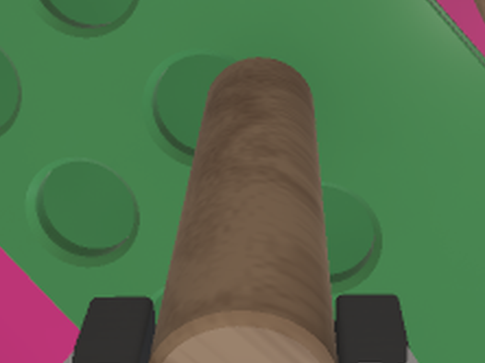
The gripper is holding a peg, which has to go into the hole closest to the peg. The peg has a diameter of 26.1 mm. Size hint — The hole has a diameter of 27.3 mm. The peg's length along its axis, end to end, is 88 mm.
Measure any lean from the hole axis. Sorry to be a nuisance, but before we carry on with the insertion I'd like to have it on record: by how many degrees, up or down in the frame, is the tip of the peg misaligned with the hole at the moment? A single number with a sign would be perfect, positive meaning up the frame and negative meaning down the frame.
+8°
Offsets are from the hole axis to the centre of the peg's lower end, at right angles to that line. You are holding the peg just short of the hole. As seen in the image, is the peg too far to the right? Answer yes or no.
Yes
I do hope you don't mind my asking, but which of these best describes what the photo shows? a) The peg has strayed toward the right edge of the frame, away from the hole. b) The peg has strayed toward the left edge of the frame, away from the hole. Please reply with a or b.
a
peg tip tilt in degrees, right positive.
-7
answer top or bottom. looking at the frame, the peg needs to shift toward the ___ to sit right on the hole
bottom
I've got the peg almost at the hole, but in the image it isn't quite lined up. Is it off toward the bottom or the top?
top
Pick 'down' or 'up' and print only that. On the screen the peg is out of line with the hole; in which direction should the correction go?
down
